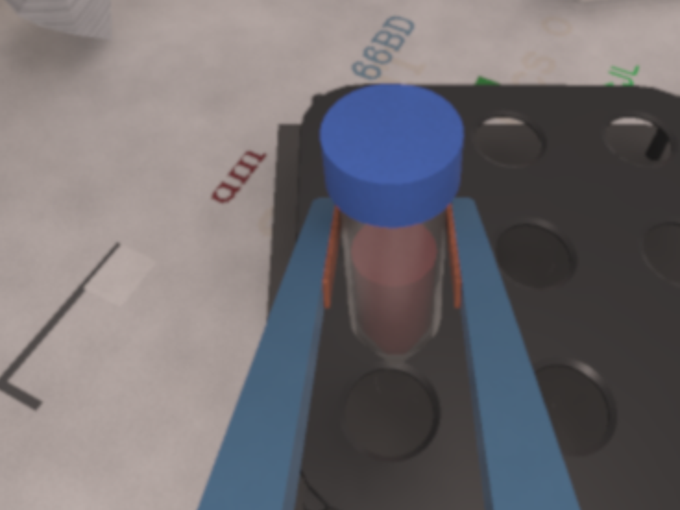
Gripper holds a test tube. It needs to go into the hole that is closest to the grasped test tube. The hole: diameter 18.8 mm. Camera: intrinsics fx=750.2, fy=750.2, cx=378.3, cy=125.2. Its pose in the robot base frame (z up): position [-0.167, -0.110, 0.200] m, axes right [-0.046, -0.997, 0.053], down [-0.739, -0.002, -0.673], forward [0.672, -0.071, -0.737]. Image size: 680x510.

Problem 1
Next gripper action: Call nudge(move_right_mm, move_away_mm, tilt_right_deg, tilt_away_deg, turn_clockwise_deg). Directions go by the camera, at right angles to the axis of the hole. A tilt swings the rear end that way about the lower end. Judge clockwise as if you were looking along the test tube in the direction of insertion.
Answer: nudge(0.5, -3.6, 5, -3, 0)
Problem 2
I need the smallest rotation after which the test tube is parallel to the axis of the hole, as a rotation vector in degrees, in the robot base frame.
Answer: [4, -4, 0]
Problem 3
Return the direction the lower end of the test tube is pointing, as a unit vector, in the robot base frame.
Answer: [-0.06, -0.08, -1.00]
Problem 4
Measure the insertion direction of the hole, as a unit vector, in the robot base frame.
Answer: [0.00, 0.00, -1.00]
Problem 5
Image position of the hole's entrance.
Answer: (389, 409)
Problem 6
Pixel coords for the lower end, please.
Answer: (395, 354)
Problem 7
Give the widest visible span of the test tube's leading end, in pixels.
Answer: 21 px
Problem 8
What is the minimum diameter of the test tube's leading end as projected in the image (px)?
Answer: 19 px
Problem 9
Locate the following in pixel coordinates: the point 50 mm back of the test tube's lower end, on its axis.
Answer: (392, 186)
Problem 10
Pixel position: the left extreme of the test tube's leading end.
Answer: (385, 353)
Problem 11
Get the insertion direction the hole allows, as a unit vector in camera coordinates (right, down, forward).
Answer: [-0.05, 0.67, 0.74]
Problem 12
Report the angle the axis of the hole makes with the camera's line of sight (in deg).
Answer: 22 degrees
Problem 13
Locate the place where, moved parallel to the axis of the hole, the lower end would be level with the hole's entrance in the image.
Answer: (390, 392)
